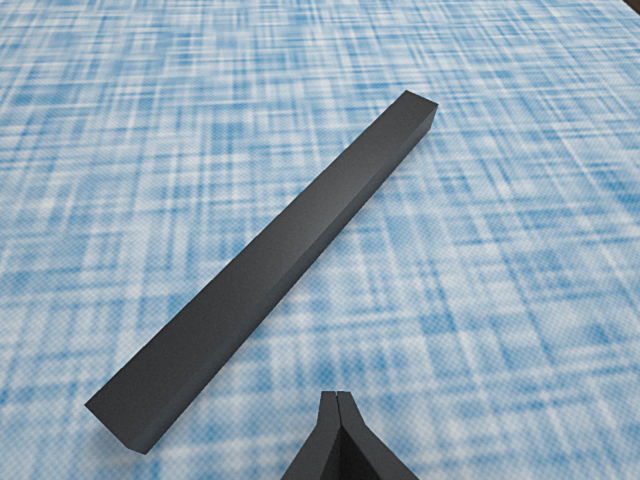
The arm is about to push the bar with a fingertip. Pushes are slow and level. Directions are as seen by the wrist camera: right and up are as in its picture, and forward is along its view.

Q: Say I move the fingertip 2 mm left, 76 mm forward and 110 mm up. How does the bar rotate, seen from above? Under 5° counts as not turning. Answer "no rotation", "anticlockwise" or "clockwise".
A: anticlockwise

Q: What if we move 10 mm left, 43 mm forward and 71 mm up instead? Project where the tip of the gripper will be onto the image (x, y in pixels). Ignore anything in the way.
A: (307, 206)
